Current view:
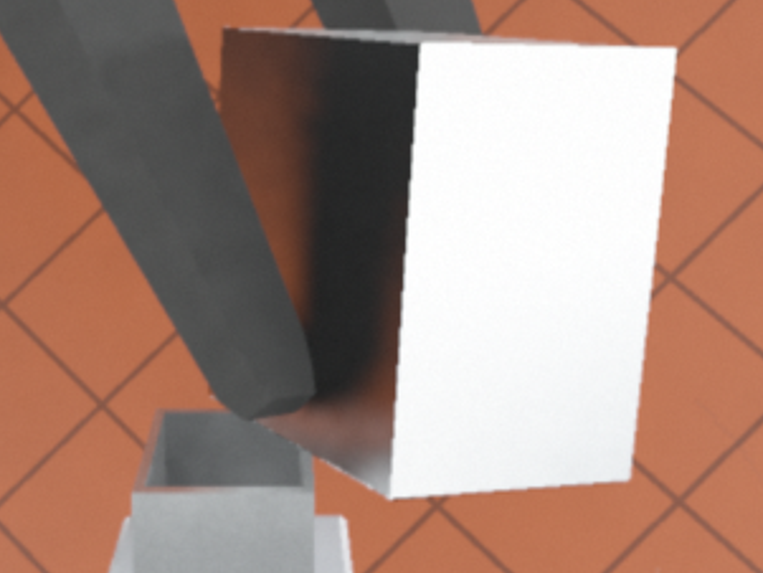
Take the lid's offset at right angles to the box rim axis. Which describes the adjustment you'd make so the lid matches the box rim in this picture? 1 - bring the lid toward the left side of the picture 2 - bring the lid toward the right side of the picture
1
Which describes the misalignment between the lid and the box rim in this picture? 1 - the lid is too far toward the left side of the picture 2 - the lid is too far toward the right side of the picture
2
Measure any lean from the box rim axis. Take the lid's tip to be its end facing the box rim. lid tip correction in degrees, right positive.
3
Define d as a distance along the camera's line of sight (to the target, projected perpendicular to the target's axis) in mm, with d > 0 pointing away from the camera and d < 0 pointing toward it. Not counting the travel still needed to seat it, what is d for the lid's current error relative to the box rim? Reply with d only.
-2
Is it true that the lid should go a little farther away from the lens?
Yes
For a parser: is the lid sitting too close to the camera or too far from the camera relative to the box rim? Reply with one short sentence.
It is too close to the camera.
